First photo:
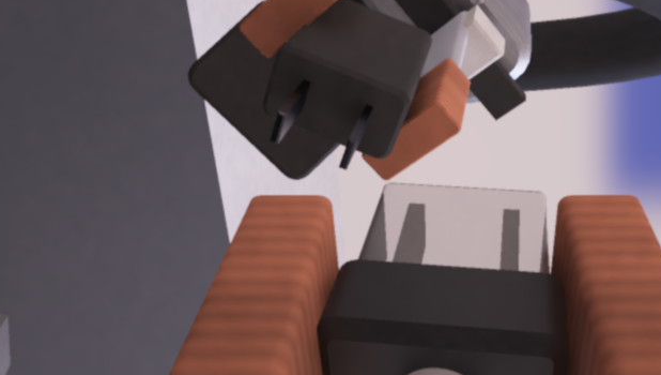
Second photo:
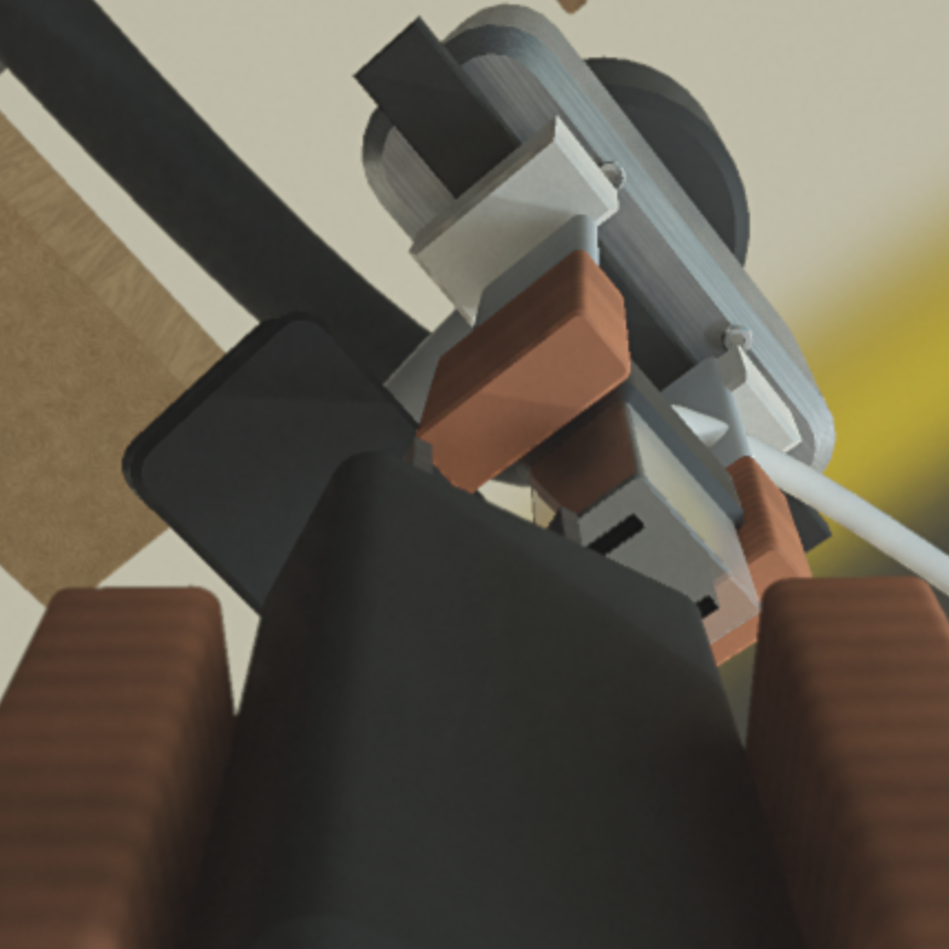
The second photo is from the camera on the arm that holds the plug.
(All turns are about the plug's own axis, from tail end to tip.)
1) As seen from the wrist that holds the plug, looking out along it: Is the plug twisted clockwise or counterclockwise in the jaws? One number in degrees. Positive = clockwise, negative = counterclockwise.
29

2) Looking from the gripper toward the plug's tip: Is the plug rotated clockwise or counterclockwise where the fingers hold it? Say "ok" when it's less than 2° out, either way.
clockwise

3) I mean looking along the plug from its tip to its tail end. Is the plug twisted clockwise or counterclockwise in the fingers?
counterclockwise

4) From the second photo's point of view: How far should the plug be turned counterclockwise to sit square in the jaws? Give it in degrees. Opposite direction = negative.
29
